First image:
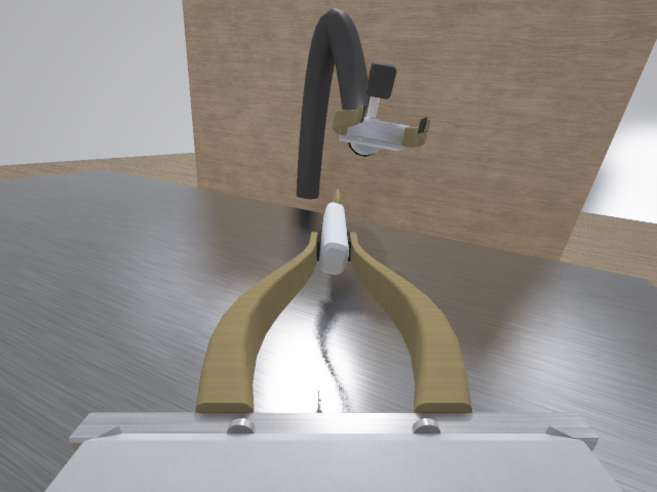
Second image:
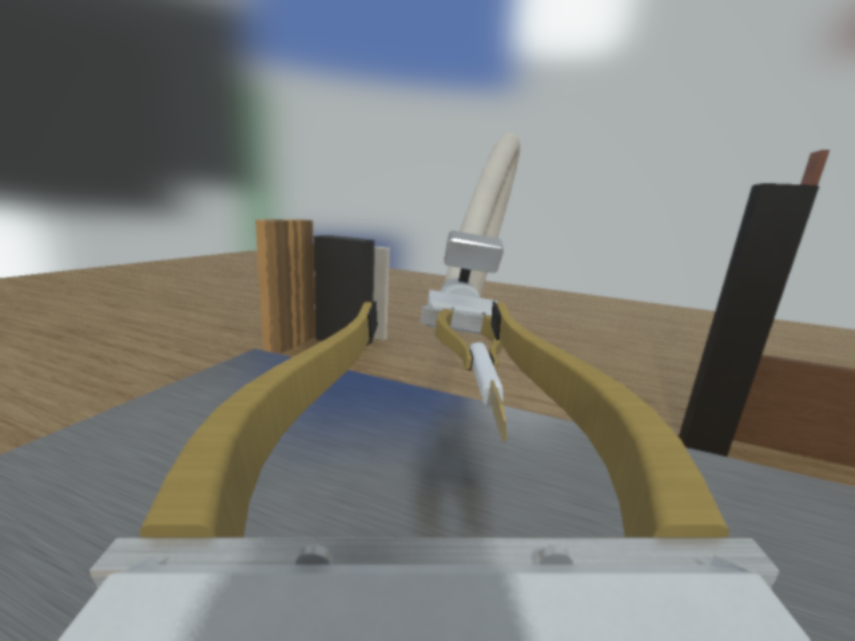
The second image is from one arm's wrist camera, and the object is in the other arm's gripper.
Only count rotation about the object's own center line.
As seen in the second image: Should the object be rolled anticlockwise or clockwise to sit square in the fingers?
clockwise

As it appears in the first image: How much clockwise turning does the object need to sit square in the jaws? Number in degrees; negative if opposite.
-16
